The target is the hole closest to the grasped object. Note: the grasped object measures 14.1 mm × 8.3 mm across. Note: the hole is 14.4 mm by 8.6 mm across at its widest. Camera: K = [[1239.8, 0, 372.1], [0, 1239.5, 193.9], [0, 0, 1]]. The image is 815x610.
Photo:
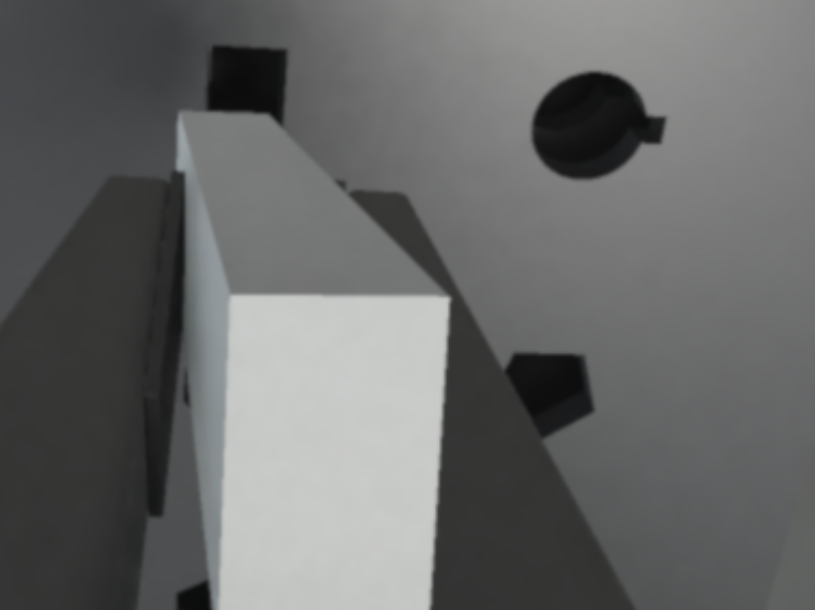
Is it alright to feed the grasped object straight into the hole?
Not yet. Swing the grasped object's back end 4° left and 16° farther from the camera, pivoting on its tip. Move the grasped object 2 mm right. Then guide it straight in.
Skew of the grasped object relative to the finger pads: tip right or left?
Left
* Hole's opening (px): [245, 109]
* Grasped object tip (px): [220, 186]
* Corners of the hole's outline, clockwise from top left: [207, 44], [288, 49], [280, 170], [203, 167]
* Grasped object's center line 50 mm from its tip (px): [273, 323]
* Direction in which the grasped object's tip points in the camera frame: [-0.18, -0.16, 0.97]
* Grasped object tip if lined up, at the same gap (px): [243, 187]
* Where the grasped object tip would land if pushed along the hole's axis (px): [225, 107]
